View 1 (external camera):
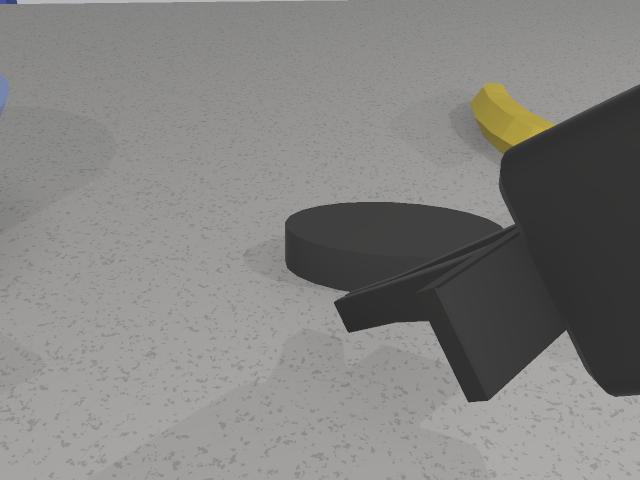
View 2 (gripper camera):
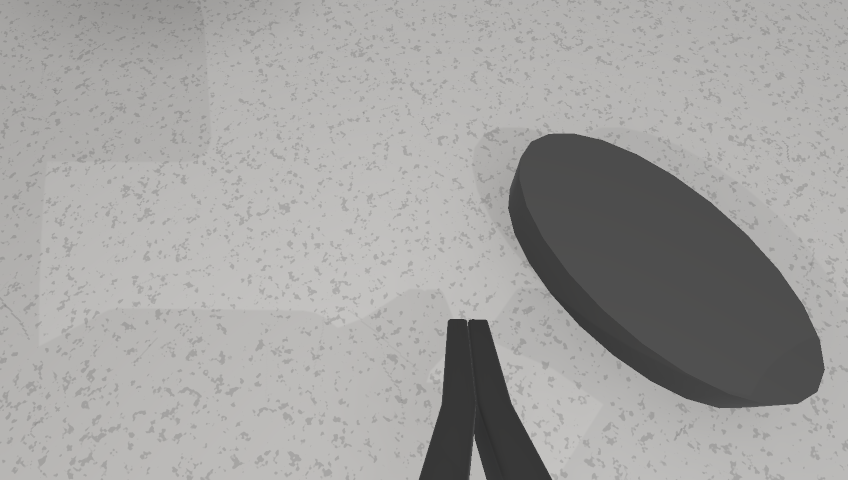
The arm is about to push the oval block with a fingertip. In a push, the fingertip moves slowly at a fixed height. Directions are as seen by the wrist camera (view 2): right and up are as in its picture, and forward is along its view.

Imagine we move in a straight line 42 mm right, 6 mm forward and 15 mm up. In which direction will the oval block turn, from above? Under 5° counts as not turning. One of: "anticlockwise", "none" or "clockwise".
none
